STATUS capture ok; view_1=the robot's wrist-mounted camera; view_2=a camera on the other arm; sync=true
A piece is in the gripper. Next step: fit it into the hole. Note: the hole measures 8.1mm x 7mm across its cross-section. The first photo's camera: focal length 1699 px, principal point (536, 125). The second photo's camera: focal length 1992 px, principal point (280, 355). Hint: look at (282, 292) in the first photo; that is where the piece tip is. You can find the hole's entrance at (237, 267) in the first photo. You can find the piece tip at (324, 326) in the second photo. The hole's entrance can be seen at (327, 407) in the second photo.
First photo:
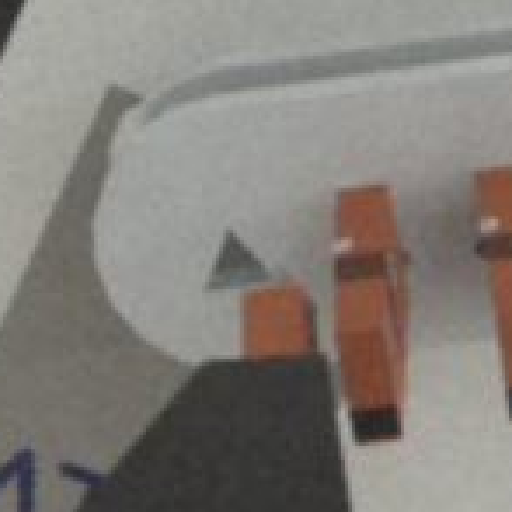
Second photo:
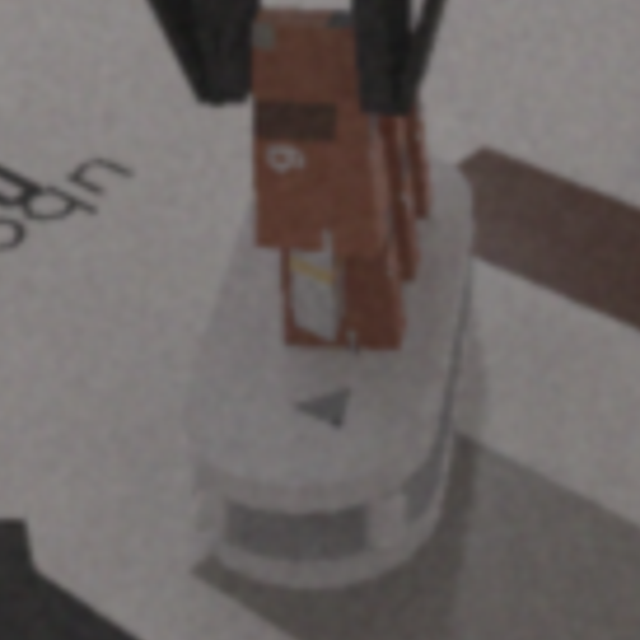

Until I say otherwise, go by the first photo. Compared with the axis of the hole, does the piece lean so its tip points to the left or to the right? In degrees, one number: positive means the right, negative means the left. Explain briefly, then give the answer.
Tip at (282, 292)
10 mm back along its center line: (282, 342)
If it were straight, that would be at (275, 340)
The difference has a component of 6.8 px to the right
At about 10.38 px/mm, that's 6.8 / 10.38 = 0.7 mm
Its rear end leans asin(0.7 / 10) = 4° that way, so its tip points to the left
So: -4

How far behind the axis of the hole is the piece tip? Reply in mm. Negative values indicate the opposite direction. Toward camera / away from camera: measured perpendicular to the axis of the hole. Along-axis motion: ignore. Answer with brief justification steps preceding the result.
The first photo: tip at (282, 292), hole at (237, 267)
The second photo: tip at (324, 326), hole at (327, 407)
Let g be the gap along the axis, d the offset away from the first photo's camera, and s the offset to the right in the first photo
s ≈ 5.0 mm
In the first photo it looks 1.7 mm out along the axis: 0.46 g + 0.88 d - 0.03 s = 1.7
In the second photo it looks 9.9 mm out along the axis: 0.78 g - 0.32 d + 0.54 s = 9.9
Solving: g = 8.3 mm, d = -2.2 mm
So: -2.2

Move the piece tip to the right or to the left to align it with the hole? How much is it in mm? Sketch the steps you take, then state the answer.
Tip at (282, 292), hole at (237, 267)
Gap along the axis ≈ 8.3 mm
Pushed straight in, it lands at (287, 255)
Its miss has a component of 47.2 px to the right
Scale that way ≈ 9.44 px/mm
Offset = 47.2 / 9.44 = 5.0 mm
So: Left, 5.0 mm
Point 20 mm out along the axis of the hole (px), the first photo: (219, 363)
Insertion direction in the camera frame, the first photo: [-0.08, -0.38, 0.92]
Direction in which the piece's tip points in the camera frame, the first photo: [-0.14, -0.40, 0.90]
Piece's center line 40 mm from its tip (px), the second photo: (311, 23)
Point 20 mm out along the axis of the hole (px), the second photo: (314, 273)
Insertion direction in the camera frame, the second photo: [0.09, 0.79, 0.60]
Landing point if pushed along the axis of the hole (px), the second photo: (329, 379)

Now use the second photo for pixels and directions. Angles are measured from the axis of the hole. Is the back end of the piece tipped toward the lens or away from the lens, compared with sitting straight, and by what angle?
Away from the lens, 3°

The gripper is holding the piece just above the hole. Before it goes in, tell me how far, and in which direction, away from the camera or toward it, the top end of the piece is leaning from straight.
3 degrees, away from the camera
